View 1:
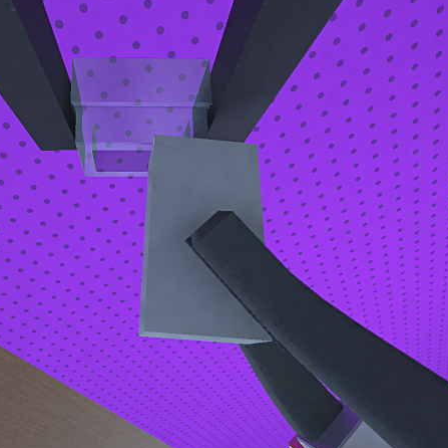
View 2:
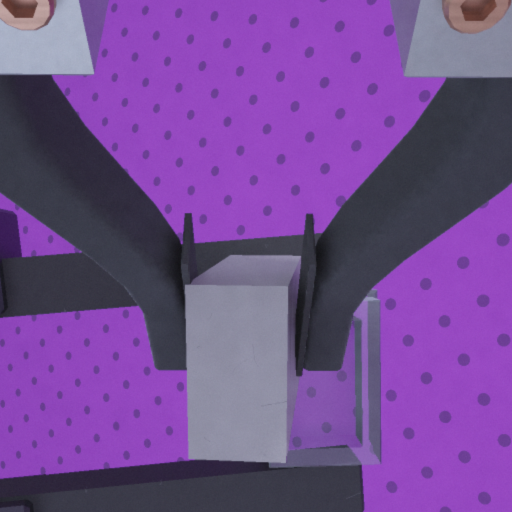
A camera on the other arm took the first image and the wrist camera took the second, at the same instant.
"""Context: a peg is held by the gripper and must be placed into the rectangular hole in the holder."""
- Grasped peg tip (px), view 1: (199, 154)
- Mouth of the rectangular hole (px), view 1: (140, 161)
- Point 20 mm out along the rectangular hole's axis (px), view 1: (141, 227)
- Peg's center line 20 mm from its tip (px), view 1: (199, 225)
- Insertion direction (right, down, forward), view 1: [-0.01, -0.96, 0.29]
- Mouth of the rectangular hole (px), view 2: (324, 385)
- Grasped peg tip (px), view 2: (265, 318)
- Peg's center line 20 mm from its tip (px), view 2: (255, 337)
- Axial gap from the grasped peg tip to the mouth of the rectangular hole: 2.9 mm
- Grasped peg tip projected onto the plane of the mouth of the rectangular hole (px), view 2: (265, 316)
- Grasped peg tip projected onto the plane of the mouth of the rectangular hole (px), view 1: (198, 143)
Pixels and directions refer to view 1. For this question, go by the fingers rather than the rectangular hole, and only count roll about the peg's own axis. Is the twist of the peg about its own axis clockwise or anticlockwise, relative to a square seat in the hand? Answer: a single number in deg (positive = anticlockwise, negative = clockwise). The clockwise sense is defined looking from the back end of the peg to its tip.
0
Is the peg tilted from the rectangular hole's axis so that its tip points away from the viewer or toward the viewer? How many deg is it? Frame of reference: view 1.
7 degrees away
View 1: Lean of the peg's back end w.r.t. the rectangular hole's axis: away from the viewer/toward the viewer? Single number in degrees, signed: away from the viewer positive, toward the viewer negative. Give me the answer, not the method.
-7
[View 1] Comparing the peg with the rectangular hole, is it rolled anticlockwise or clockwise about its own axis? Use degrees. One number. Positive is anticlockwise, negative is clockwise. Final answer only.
-2
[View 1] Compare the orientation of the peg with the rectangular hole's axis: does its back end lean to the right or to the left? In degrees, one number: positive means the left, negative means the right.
4
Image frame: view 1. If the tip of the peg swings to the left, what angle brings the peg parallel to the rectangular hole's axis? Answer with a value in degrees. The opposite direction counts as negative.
4
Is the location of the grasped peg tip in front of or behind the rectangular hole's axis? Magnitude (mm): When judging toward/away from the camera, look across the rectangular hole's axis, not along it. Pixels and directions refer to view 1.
10.0 mm in front
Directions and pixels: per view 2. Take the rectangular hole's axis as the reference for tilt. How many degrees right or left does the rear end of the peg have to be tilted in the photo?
6° right.
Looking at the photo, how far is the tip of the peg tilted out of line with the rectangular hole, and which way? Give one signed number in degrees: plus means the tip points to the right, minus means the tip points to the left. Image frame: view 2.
6°
